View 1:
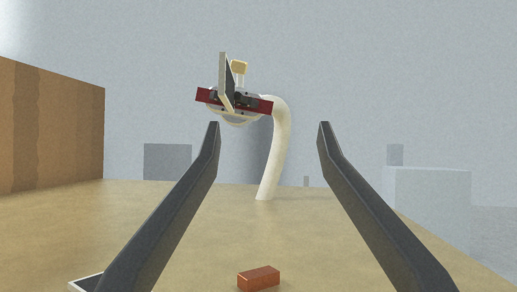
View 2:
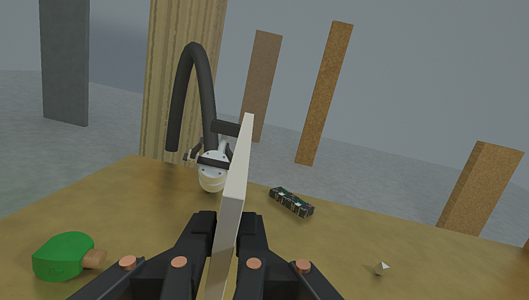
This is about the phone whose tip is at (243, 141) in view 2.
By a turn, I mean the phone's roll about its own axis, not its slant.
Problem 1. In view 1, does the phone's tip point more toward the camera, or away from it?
Toward

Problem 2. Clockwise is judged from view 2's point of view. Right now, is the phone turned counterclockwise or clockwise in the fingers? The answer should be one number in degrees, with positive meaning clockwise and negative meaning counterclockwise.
10
